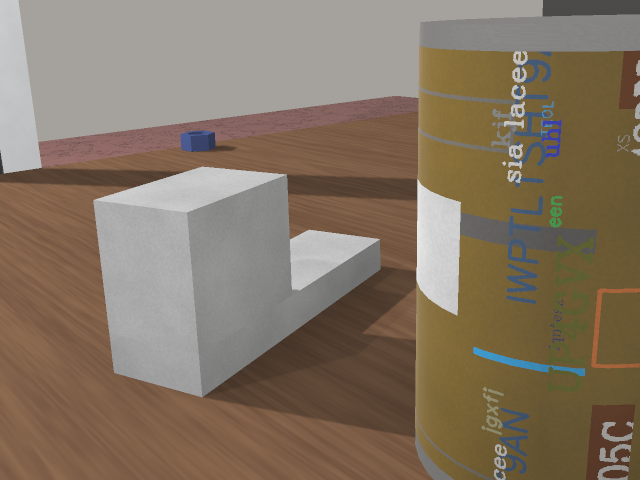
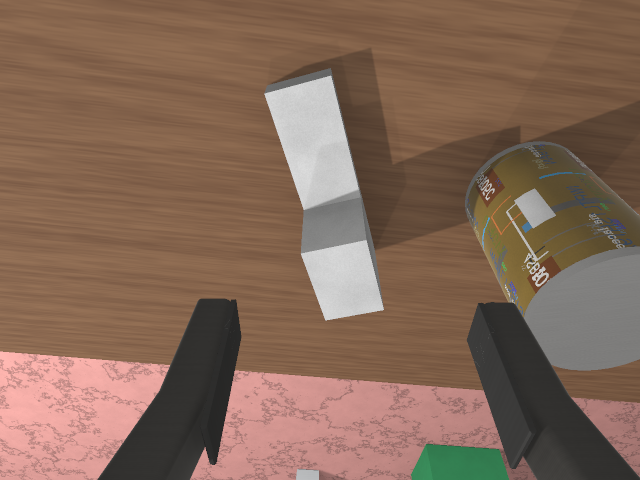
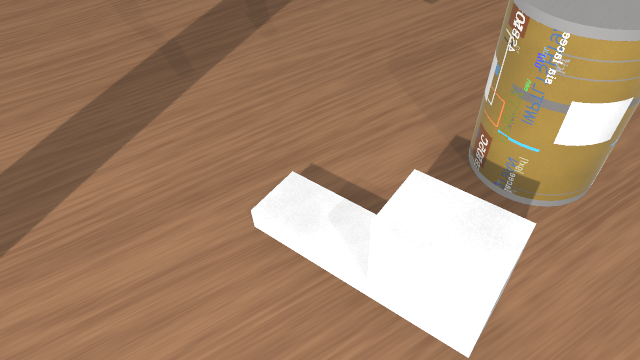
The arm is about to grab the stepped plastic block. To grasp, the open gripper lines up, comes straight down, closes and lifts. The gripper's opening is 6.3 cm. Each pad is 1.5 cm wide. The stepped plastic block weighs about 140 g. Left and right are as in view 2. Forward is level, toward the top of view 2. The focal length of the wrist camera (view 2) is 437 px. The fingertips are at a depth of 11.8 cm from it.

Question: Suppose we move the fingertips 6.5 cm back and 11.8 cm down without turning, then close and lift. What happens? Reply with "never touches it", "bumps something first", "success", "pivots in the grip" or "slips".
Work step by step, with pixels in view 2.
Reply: Open fingertips: [284, 245] and [393, 247]
Their height above the table: 4.7 cm
Way in: clear.
The fingers overlap it by 1.2 cm from their tips.
Width at the pads: 4.0 cm
Once gripped, the pads press on it about 10° from head-on.
Weight: about 140 g
Center of mass: [336, 226], 0.2 cm horizontally from the middle of where it's gripped
The pads can hold that.
Answer: success
